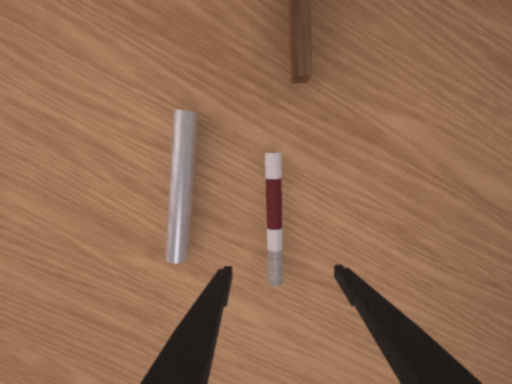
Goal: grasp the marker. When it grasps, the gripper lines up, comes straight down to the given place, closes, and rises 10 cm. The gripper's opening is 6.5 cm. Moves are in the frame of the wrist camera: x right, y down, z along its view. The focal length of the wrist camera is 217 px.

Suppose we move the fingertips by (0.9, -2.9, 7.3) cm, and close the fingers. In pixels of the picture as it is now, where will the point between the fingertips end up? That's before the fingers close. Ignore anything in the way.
(282, 214)

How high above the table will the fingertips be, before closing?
1.9 cm

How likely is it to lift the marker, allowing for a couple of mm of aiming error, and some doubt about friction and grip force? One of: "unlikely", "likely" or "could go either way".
unlikely
